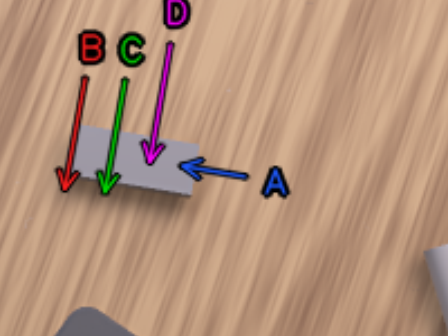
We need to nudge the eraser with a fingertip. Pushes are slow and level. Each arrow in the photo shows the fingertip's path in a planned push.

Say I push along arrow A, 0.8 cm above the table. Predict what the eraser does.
It slides along with almost no turn.
